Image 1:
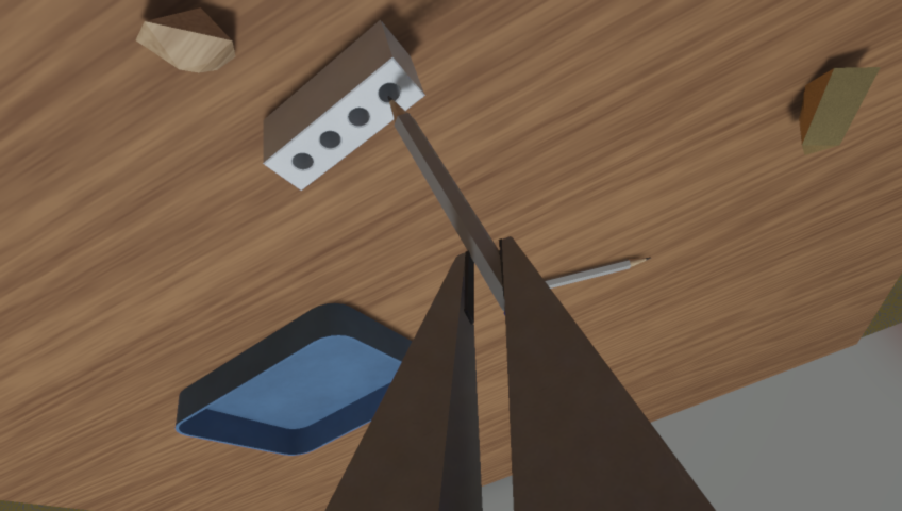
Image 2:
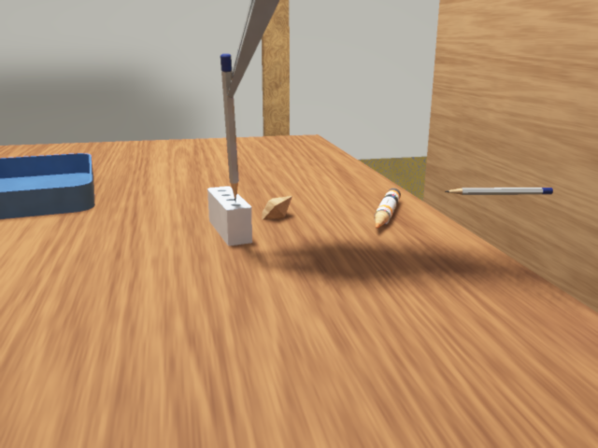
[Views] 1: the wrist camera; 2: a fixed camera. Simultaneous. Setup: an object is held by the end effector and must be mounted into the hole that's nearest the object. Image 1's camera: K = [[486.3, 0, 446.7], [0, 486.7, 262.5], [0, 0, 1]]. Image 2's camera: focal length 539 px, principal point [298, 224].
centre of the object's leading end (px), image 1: [388, 96]
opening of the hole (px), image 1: [389, 93]
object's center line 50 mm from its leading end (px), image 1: [426, 158]
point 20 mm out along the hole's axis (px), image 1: [396, 117]
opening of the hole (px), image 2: [235, 204]
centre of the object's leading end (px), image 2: [235, 202]
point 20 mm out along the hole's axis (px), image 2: [235, 185]
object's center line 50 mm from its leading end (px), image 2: [232, 155]
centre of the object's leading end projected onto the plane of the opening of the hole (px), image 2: [235, 204]
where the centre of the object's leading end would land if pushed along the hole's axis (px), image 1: [388, 94]

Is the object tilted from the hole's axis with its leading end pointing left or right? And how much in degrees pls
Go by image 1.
left, 9°
